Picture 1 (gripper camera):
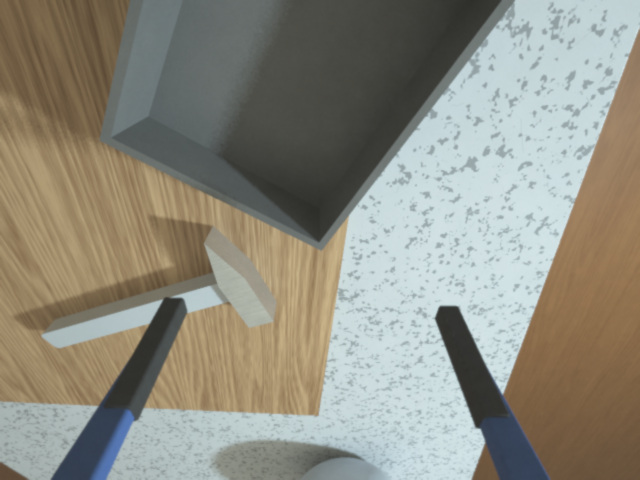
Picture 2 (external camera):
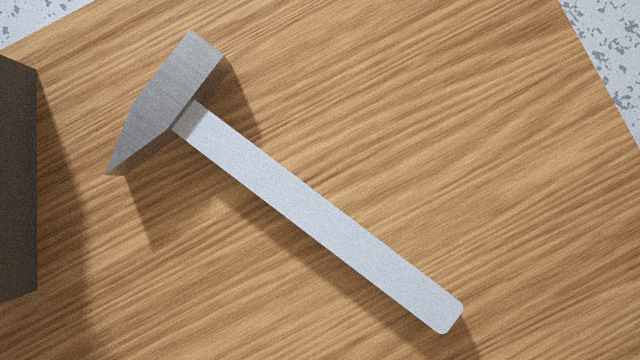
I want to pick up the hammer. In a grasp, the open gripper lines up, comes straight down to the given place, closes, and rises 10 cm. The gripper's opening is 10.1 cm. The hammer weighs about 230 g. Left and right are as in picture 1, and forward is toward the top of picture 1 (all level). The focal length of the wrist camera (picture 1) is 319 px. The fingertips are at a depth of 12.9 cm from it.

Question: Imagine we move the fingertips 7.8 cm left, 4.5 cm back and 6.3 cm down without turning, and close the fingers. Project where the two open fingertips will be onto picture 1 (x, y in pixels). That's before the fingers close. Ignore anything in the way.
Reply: (116, 282) and (273, 287)

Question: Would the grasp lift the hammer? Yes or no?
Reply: No

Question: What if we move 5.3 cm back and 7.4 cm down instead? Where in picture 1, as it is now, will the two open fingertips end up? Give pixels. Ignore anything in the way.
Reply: (242, 279) and (389, 284)

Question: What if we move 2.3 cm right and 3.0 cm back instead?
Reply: (251, 351) and (471, 357)

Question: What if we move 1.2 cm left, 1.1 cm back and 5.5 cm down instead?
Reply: (204, 245) and (382, 251)
